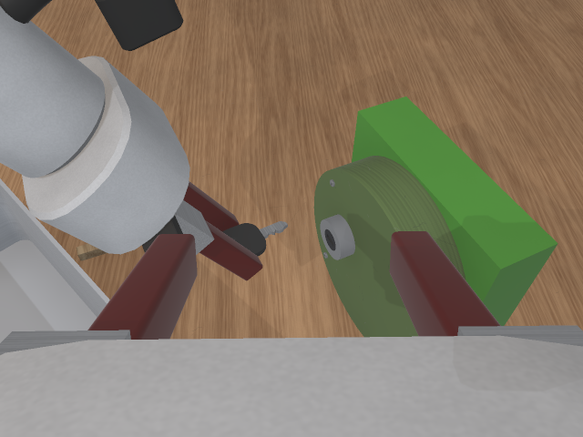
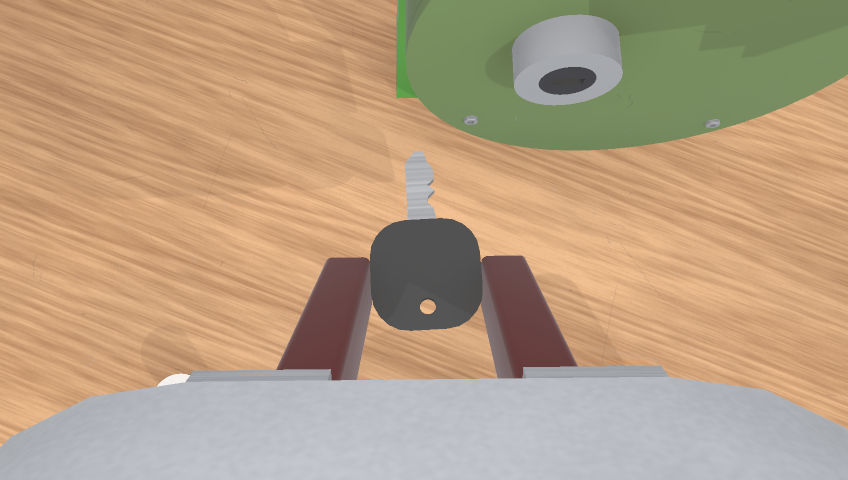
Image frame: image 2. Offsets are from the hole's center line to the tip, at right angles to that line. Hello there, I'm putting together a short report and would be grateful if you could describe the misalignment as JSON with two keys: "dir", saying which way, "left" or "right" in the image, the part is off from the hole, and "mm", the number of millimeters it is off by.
{"dir": "left", "mm": 37.5}

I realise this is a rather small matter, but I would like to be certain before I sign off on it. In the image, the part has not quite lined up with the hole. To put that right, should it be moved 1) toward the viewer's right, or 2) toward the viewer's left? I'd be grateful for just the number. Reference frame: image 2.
1

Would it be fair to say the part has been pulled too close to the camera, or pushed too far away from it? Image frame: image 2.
pushed

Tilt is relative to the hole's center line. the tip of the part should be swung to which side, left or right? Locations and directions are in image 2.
right
